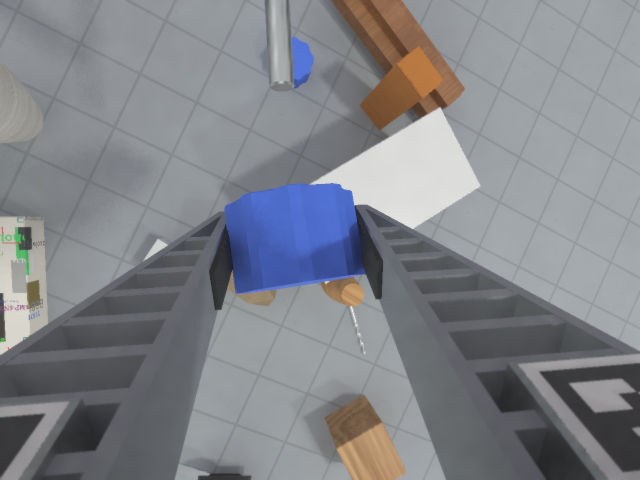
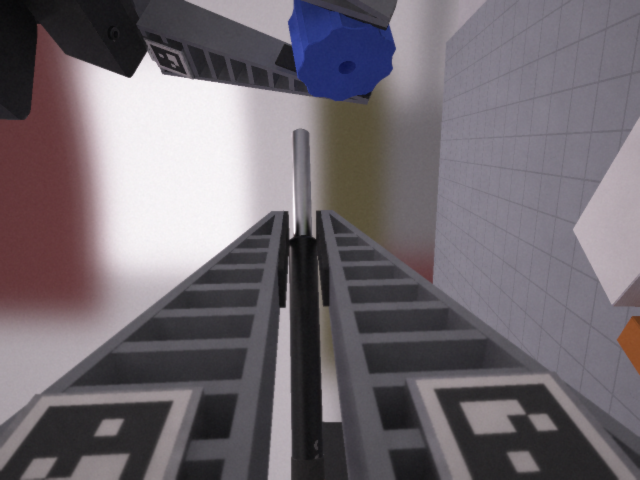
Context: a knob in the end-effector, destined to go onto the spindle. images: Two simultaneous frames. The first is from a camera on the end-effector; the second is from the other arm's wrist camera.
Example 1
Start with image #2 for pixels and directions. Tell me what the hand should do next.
Tilt the knob's rear end 7.7 degrees right and 4.8 degrees toward the camera, pivoting on its leading end. Shift the knob 15 mm left and 1 mm toward the camera. Then guide it straight on.
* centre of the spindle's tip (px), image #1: [281, 87]
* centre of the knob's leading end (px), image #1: [289, 201]
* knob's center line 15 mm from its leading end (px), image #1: [297, 259]
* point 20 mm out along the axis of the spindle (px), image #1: [287, 180]
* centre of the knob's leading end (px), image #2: [347, 67]
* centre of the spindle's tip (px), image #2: [300, 132]
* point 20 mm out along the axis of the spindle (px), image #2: [299, 75]
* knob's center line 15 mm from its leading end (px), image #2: [338, 31]
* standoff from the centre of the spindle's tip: 23 mm
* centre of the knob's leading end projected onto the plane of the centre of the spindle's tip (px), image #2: [350, 132]
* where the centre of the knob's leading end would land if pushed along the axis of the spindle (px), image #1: [284, 110]
